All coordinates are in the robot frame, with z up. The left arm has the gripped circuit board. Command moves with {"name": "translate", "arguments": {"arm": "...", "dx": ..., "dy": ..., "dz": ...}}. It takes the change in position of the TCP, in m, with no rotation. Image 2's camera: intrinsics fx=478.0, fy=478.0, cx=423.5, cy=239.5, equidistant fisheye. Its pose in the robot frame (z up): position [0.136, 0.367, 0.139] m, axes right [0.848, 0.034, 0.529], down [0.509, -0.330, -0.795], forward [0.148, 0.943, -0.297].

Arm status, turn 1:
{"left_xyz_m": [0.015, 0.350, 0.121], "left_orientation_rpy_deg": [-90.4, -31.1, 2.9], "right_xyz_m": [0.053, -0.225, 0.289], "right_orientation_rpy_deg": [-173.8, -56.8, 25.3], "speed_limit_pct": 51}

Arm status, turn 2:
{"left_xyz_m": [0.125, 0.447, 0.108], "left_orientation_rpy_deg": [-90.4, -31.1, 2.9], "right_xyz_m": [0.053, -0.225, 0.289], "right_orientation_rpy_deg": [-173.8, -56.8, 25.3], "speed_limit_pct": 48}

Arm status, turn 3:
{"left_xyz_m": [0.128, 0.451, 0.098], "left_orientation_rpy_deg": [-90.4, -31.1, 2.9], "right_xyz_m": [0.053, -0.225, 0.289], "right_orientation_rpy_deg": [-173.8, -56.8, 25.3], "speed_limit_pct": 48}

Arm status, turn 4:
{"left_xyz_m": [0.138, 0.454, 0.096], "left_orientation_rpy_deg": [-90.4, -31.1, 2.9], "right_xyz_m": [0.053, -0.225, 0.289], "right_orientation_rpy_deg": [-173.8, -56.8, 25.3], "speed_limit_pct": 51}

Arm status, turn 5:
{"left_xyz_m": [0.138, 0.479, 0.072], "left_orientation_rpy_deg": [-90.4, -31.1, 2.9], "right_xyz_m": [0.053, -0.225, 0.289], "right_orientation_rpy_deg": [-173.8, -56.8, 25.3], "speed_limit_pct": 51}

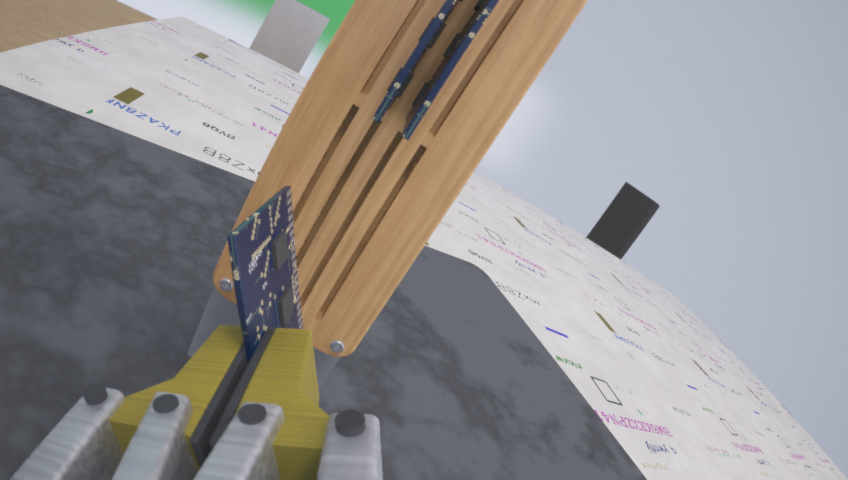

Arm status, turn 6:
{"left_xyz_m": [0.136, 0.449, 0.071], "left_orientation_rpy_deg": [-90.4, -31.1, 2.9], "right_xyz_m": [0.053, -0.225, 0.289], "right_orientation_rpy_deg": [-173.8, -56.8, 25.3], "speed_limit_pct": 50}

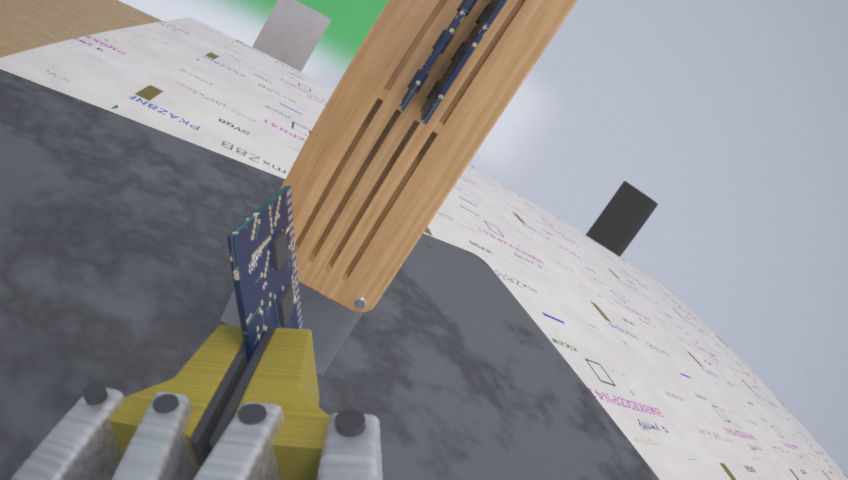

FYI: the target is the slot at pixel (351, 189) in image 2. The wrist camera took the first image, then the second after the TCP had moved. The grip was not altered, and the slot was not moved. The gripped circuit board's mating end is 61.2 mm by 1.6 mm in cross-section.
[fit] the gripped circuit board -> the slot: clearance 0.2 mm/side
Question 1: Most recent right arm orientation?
[-173.8, -56.8, 25.3]
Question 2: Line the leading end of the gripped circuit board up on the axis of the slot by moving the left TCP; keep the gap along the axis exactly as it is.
{"name": "translate", "arguments": {"arm": "left", "dx": -0.002, "dy": 0.000, "dz": 0.020}}
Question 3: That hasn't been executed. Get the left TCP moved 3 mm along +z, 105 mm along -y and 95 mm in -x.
{"name": "translate", "arguments": {"arm": "left", "dx": -0.095, "dy": -0.105, "dz": 0.003}}
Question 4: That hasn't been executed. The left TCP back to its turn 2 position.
{"name": "translate", "arguments": {"arm": "left", "dx": -0.011, "dy": -0.002, "dz": 0.037}}
